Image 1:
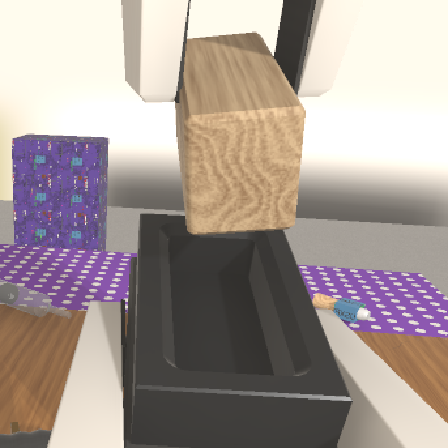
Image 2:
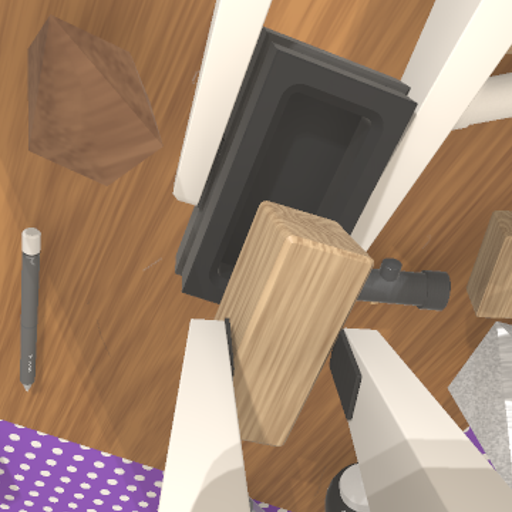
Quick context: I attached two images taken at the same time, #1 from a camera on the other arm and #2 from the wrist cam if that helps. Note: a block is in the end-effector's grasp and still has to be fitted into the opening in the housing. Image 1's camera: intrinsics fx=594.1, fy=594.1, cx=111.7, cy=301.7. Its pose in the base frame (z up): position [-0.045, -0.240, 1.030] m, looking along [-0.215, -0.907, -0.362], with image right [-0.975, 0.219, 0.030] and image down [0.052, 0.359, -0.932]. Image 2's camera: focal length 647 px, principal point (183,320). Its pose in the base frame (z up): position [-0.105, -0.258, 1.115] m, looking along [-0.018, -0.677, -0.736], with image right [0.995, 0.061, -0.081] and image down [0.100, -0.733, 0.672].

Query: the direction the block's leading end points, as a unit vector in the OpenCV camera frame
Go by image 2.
[-0.13, -0.48, 0.87]

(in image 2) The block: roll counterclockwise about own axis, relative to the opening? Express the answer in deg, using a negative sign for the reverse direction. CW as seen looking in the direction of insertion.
0

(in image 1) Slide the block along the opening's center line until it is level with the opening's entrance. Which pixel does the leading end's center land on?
(217,237)

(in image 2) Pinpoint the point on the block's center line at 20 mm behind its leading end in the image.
(286,353)

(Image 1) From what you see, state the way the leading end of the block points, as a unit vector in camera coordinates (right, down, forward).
[0.10, 0.79, 0.61]

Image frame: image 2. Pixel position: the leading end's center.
(260,303)

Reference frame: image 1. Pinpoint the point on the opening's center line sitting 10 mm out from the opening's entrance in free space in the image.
(231,234)

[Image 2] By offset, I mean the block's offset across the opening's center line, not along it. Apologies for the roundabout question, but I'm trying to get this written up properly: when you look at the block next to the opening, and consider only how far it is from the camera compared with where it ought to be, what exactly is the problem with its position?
It's too far from the camera

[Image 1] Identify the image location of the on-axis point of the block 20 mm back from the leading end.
(228,68)

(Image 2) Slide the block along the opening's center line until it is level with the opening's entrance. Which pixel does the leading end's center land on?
(255,276)

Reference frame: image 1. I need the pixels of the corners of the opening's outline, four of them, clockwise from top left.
(168,226), (256,230), (300,367), (176,361)

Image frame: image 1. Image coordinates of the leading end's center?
(226,176)

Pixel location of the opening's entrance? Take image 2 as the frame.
(290,206)

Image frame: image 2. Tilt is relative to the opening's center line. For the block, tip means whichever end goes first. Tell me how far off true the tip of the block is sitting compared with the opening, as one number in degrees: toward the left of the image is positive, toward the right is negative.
8°

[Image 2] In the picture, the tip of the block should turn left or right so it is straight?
right

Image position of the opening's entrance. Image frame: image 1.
(223,285)

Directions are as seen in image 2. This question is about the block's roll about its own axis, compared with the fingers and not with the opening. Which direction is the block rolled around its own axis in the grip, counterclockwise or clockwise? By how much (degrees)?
clockwise, 15 degrees

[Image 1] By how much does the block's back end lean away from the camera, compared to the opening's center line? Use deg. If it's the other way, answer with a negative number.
-5

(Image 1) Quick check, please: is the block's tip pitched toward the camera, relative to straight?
No
